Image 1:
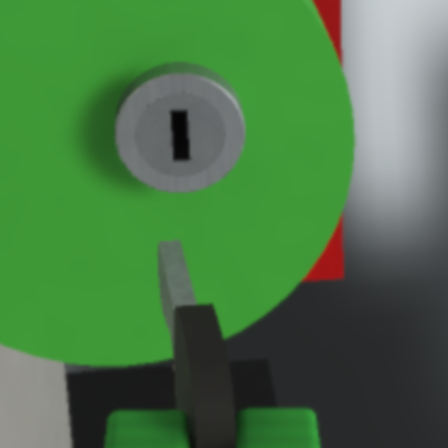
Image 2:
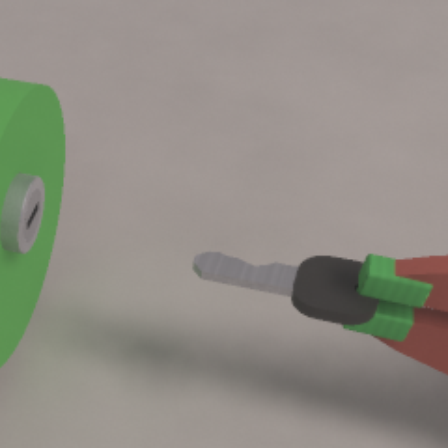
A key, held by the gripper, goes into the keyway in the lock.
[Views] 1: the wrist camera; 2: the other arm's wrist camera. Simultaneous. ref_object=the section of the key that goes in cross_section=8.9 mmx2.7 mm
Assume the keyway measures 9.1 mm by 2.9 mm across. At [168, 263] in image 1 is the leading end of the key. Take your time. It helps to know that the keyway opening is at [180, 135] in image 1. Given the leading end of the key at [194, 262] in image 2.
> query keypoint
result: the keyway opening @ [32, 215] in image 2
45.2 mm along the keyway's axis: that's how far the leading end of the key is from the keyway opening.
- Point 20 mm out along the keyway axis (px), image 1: [184, 189]
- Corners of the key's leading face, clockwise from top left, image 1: [157, 254], [178, 252], [178, 271], [157, 273]
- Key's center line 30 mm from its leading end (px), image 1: [196, 387]
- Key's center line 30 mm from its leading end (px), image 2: [313, 284]
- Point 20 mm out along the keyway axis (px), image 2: [103, 230]
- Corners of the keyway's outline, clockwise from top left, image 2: [37, 201], [38, 209], [27, 230], [27, 222]
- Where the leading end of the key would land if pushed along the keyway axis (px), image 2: [30, 227]
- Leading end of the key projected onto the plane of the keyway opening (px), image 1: [162, 125]

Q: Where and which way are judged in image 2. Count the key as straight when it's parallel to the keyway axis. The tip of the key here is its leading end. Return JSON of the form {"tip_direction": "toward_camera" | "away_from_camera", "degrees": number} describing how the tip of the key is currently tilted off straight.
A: {"tip_direction": "away_from_camera", "degrees": 6}

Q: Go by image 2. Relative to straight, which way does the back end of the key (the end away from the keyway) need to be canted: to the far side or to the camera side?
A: Far side

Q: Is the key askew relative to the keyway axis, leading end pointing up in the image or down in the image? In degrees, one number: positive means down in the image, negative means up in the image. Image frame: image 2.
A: 1
